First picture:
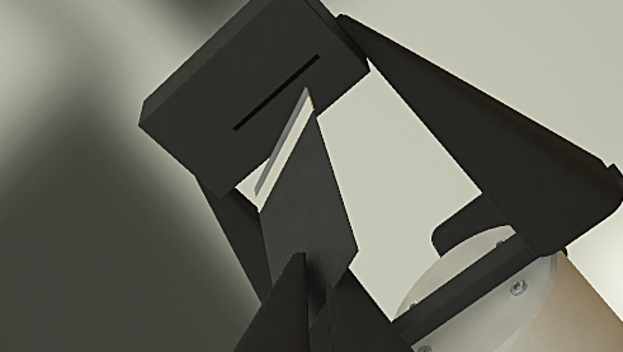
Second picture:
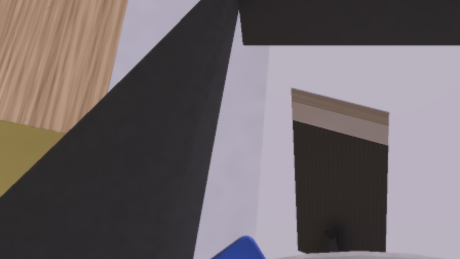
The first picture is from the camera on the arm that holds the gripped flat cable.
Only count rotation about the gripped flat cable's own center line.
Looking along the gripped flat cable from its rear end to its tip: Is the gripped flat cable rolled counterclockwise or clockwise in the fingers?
clockwise
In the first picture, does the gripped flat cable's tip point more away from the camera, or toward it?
away
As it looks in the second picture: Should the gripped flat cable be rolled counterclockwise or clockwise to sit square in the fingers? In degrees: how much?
28.6° clockwise
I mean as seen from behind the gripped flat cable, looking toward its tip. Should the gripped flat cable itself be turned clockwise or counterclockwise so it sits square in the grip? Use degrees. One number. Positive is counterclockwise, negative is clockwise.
28.6
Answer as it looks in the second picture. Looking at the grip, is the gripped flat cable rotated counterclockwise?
yes
